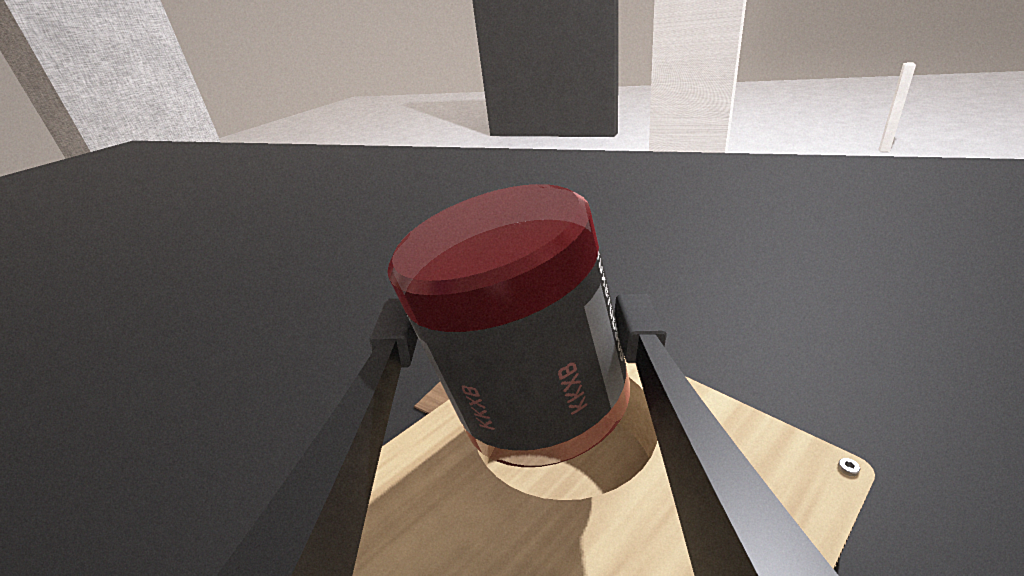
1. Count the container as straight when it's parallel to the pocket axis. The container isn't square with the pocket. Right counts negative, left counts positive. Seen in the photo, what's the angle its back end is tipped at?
10.4°
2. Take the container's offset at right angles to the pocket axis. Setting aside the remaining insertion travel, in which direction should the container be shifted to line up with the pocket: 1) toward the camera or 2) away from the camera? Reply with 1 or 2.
2
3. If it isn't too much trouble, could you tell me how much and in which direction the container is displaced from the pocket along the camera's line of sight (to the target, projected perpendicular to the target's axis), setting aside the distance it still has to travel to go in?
7 mm toward the camera
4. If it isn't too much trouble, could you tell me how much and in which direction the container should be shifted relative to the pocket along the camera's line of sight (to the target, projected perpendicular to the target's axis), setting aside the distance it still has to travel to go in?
7 mm away from the camera
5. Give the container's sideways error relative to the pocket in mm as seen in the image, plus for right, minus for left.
-5 mm
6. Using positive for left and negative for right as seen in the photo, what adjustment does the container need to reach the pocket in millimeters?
-5 mm
